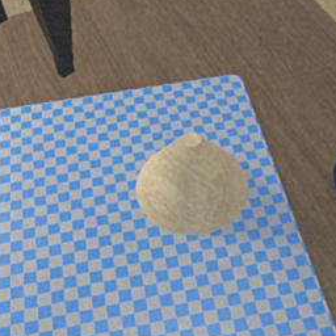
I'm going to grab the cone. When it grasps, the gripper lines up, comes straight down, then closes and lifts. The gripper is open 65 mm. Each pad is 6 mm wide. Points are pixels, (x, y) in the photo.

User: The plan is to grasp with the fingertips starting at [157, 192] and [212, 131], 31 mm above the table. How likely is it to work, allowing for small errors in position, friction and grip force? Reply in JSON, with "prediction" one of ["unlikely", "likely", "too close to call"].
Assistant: {"prediction": "too close to call"}
